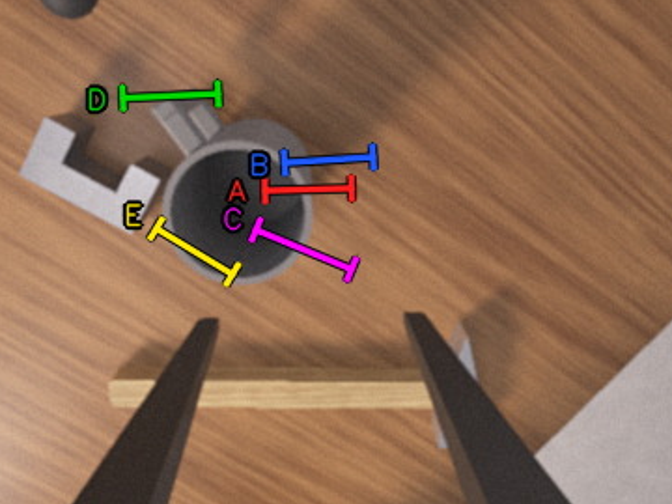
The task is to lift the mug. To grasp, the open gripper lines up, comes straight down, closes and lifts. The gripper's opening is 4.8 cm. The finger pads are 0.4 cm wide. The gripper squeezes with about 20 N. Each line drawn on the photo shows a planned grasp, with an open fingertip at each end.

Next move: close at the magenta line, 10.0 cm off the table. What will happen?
The fingers miss it, and close on air.
